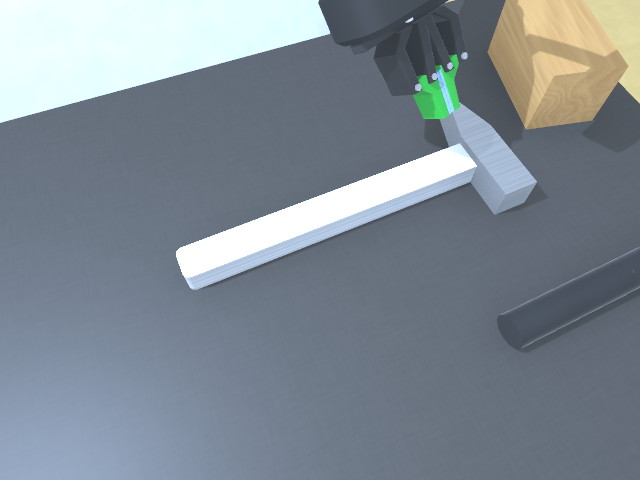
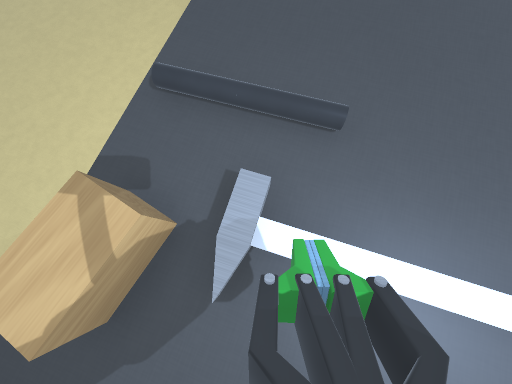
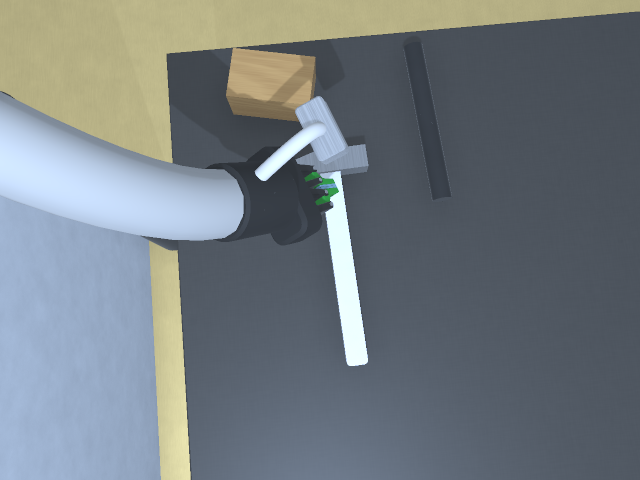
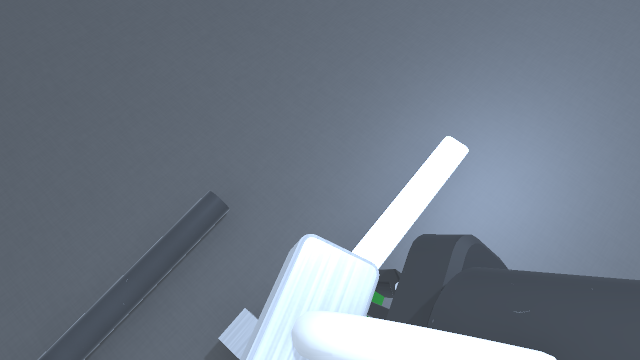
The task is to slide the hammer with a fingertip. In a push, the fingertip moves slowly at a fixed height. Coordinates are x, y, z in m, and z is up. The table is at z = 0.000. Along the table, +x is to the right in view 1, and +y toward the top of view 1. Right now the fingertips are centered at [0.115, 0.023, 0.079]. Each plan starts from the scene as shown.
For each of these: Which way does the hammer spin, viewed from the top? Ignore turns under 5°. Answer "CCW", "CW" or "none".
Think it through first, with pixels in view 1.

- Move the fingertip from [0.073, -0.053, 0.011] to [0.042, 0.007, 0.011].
Center of mass: [465, 164]
Path: [378, 252] to [336, 187]
Looking along the push, its line passes 0.105 m left of the center of mass.
Pushing on the left turns it clockwise.
Answer: CW

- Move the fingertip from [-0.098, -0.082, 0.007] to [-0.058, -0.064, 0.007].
Center of mass: [465, 164]
Path: [146, 289] to [204, 267]
Looking along the push, its line passes 0.002 m left of the center of mass.
That leaves almost no lever to turn it.
Answer: none
